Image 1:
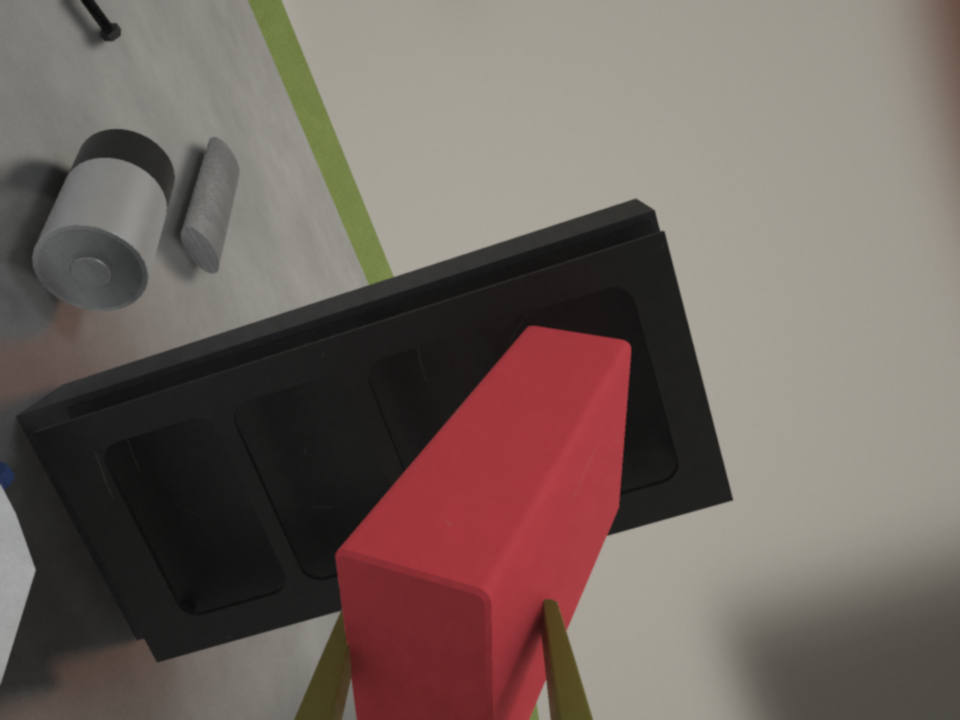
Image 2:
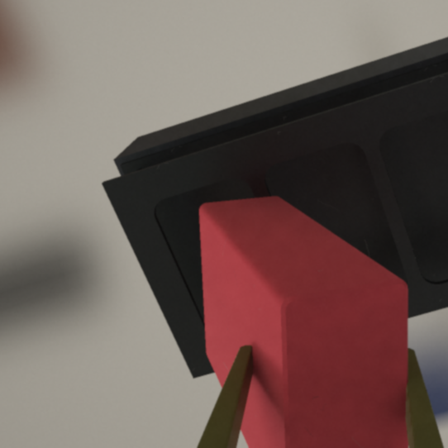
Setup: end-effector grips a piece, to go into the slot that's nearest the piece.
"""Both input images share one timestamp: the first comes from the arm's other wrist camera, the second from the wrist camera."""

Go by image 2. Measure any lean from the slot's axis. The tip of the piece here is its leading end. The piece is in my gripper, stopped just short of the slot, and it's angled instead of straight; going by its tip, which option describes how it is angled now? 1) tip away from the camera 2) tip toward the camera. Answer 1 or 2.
1
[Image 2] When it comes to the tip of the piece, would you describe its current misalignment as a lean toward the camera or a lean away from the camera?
Away
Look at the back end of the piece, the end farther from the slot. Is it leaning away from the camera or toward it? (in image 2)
Toward it
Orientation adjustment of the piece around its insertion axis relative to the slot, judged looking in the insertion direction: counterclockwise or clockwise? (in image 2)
counterclockwise
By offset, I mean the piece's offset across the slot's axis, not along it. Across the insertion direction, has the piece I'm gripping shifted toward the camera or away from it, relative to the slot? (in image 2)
It has shifted toward the camera.
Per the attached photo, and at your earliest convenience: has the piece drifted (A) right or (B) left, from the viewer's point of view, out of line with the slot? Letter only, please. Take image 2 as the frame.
A
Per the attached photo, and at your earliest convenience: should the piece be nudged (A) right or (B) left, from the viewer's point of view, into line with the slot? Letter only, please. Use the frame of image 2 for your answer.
B
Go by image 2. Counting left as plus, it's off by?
-5.4 mm
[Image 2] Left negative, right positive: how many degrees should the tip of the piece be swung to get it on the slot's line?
17.8°
